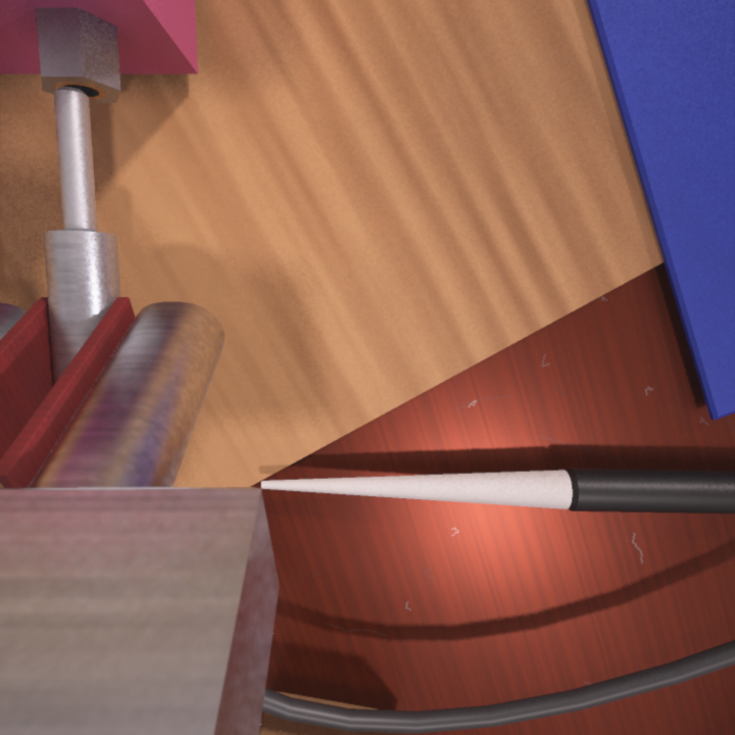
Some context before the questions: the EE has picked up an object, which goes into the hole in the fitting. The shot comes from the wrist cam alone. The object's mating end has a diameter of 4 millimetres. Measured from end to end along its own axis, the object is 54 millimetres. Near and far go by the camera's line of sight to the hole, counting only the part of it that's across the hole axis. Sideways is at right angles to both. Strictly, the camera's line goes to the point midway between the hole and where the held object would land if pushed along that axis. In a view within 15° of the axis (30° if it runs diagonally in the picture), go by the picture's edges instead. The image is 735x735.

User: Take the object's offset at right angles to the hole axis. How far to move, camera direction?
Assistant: 3 mm away from the camera.

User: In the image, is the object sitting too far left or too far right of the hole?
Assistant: Left
